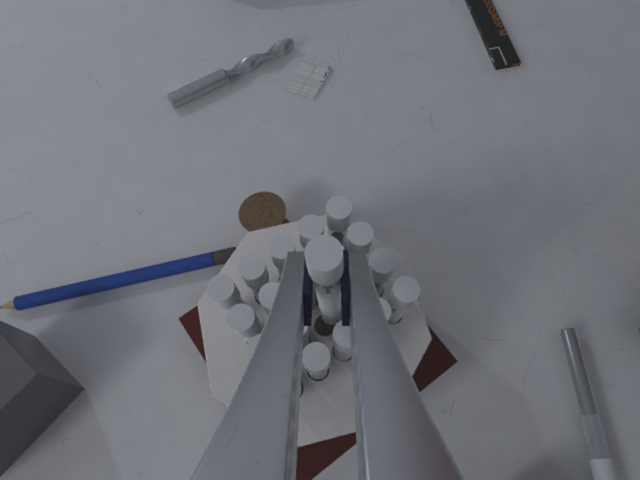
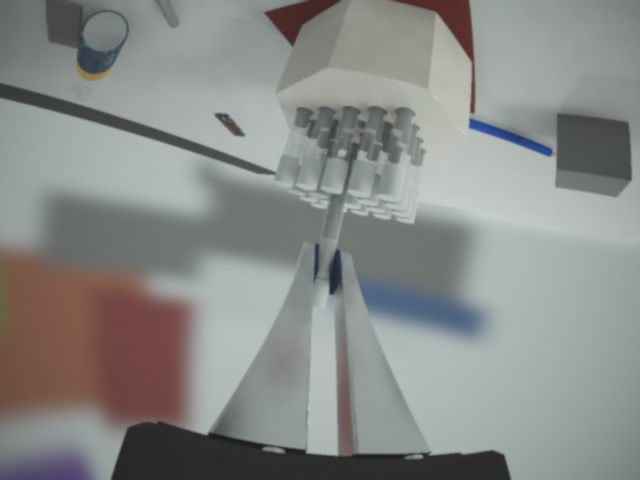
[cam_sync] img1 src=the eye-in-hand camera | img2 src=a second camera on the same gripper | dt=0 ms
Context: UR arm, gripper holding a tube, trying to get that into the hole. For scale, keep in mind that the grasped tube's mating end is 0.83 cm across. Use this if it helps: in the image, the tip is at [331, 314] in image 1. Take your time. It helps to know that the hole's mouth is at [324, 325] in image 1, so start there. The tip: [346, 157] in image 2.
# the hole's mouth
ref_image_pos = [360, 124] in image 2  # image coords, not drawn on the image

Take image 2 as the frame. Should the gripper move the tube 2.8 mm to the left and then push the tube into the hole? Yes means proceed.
No. That move goes the wrong way. Swing the tube's rear end 2° to the left, pivoting on its tip. Move the tube 2.8 mm to the right. Then slide it straight in.
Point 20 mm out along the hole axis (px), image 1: [324, 315]
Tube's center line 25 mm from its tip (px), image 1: [329, 299]
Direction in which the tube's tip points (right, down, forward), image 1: [0.05, 0.35, 0.93]
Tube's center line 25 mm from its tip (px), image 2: [336, 204]
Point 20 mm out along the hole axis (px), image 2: [352, 158]
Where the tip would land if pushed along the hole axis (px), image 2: [355, 123]
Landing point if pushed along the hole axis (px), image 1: [331, 324]
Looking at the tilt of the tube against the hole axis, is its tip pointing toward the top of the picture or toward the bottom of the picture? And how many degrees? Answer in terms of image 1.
0°
